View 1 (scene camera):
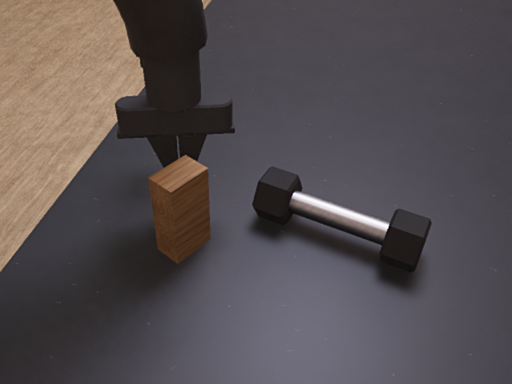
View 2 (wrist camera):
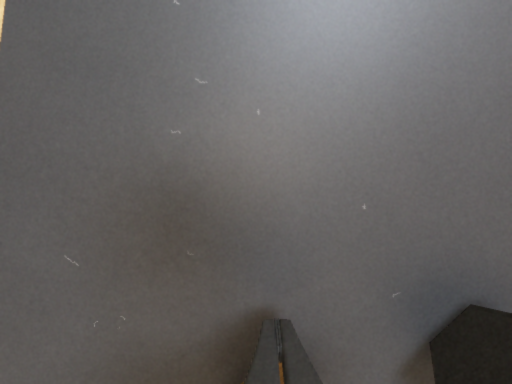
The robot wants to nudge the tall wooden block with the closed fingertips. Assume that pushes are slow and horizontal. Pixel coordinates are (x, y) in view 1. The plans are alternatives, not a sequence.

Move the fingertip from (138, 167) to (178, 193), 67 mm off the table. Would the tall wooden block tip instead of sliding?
Yes.

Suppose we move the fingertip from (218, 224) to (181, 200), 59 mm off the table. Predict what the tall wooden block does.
It starts to tip over.

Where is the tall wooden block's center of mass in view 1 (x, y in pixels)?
(181, 210)
